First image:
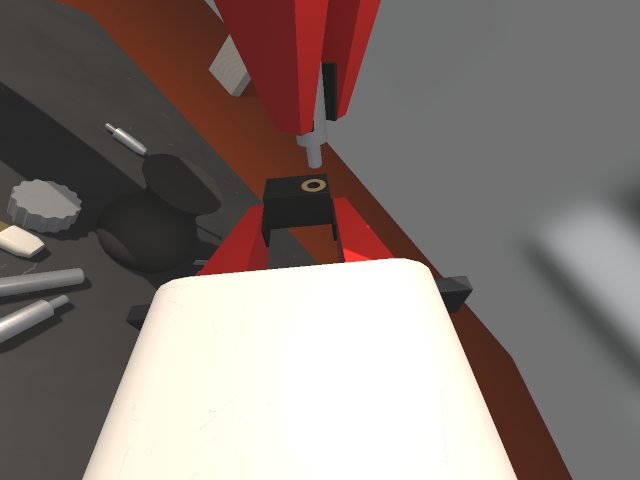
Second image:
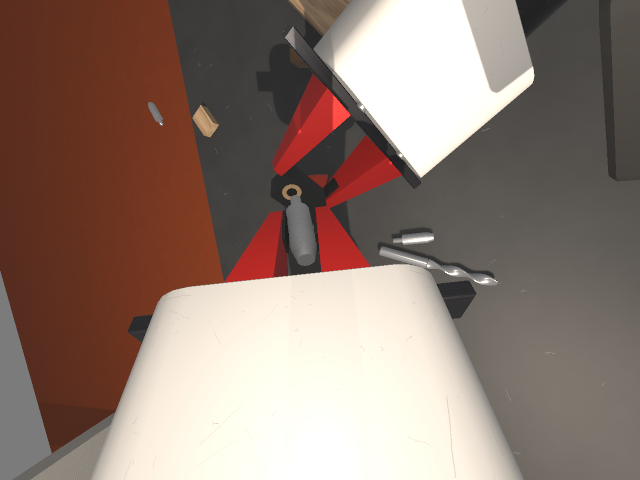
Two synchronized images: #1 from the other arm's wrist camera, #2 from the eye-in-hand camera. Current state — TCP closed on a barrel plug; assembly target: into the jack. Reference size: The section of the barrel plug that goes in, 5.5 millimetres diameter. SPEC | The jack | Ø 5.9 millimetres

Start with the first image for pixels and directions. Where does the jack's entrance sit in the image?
x=313, y=185
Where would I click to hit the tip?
x=315, y=166
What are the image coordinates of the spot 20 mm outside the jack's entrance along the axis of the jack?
x=309, y=140
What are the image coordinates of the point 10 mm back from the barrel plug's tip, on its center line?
x=312, y=142
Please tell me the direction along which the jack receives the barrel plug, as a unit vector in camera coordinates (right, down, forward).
[0.07, 0.75, 0.66]
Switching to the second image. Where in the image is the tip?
x=295, y=198
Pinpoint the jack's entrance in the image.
x=291, y=192
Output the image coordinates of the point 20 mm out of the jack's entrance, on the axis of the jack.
x=293, y=215
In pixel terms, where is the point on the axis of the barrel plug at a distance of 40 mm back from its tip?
x=305, y=254
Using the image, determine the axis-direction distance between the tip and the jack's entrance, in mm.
10.7 mm
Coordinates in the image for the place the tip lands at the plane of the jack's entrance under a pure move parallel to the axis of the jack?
x=294, y=186
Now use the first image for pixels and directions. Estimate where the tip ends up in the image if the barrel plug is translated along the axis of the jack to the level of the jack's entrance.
x=317, y=189
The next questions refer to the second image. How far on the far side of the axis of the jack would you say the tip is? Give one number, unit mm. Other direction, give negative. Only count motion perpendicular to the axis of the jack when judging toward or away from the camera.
-3.8
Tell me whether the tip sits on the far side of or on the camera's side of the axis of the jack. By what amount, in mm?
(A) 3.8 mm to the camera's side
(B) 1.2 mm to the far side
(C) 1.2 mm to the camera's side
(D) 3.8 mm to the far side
A
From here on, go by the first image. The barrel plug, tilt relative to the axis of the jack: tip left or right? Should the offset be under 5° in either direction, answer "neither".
neither
